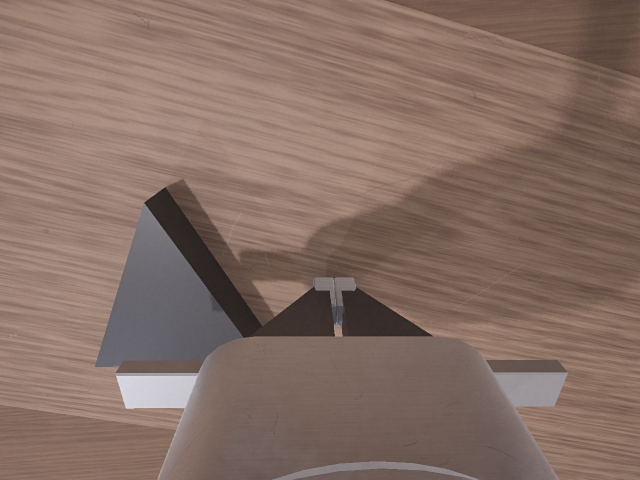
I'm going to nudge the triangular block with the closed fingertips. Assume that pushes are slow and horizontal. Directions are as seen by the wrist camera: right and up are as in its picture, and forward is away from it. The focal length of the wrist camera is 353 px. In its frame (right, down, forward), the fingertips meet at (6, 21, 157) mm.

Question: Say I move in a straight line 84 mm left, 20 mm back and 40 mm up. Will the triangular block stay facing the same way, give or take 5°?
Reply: No

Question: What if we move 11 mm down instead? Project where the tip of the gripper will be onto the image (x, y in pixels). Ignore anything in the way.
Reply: (334, 312)

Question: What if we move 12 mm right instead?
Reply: (361, 287)
